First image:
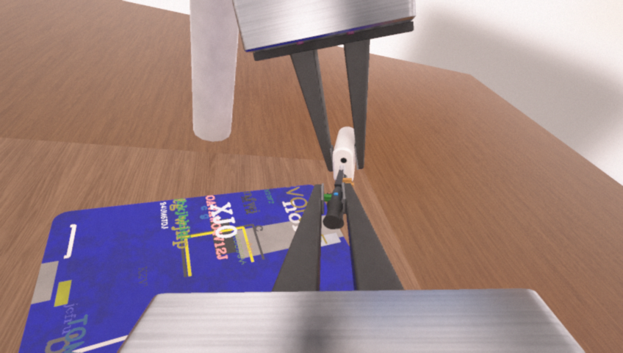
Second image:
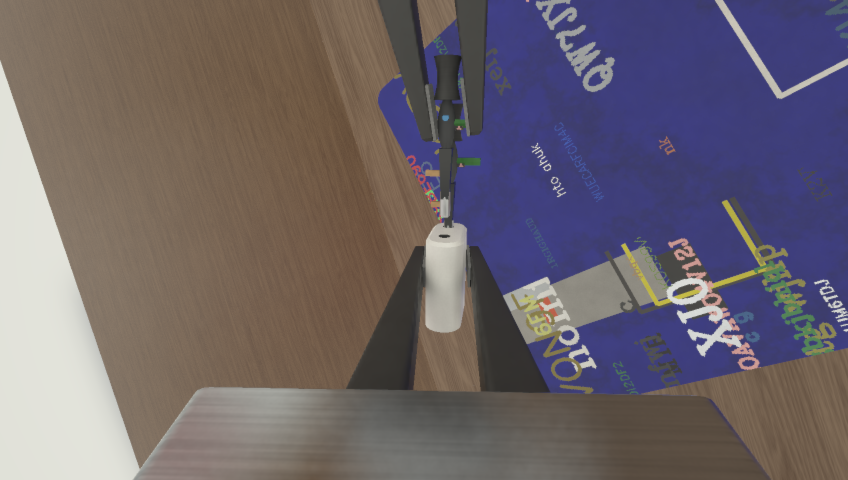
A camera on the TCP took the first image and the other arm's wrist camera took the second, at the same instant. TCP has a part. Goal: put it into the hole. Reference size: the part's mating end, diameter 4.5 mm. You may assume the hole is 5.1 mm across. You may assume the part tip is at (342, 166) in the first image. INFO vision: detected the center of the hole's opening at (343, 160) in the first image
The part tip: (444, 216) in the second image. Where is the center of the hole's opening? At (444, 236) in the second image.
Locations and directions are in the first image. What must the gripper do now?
It's lined up and straight, so push it straight in.
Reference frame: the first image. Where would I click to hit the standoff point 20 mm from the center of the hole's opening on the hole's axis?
(340, 174)
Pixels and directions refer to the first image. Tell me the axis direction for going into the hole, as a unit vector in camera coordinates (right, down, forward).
[0.18, -0.53, 0.83]
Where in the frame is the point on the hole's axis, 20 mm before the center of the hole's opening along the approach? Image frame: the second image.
(445, 190)
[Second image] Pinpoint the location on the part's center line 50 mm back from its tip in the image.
(447, 91)
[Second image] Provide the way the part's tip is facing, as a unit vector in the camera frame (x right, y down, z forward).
[-0.01, 0.96, 0.30]
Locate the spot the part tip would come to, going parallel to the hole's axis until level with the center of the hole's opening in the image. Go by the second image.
(444, 235)
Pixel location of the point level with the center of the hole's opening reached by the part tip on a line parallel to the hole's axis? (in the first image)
(343, 160)
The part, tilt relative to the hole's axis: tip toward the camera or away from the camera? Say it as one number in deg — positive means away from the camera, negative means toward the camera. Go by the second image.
0
